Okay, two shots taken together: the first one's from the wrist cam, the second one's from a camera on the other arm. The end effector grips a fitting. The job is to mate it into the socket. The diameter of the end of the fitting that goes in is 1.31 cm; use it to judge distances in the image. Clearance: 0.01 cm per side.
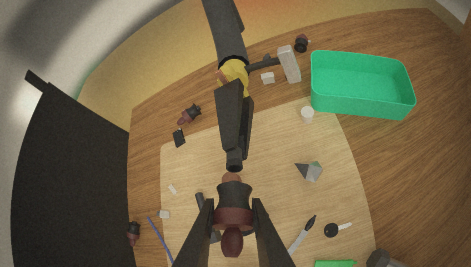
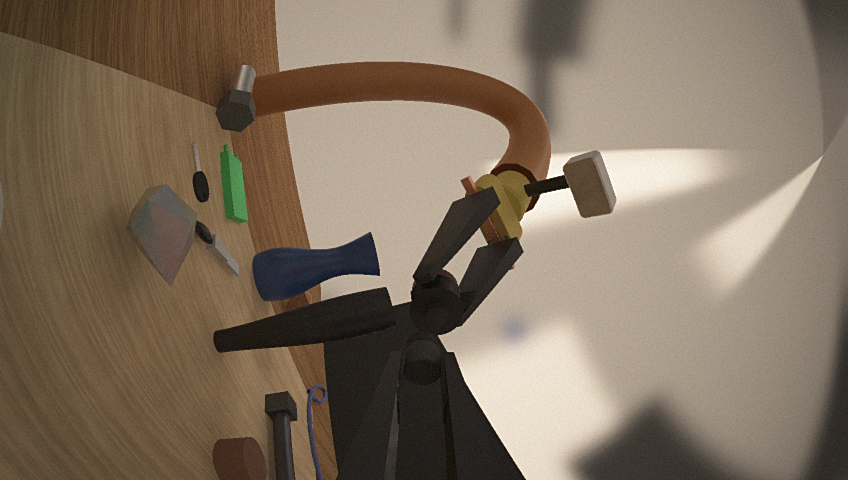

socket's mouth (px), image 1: (234, 168)
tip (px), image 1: (234, 183)
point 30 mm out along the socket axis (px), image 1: (234, 195)
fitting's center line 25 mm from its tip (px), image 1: (233, 209)
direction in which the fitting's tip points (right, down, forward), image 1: [0.04, -0.74, 0.67]
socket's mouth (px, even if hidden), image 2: (422, 344)
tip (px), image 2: (436, 316)
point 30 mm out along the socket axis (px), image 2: (423, 316)
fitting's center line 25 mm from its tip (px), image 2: (435, 299)
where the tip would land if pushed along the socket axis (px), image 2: (438, 337)
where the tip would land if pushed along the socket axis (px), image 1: (234, 163)

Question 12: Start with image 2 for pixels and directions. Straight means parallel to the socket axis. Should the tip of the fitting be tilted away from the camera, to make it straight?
Yes

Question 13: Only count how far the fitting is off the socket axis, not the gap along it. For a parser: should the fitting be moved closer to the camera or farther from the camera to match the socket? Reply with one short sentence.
It should be moved farther from the camera.

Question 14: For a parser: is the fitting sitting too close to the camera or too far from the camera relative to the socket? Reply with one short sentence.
It is too close to the camera.

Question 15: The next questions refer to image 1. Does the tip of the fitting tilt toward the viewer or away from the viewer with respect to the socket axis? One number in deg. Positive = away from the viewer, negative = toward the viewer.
-1
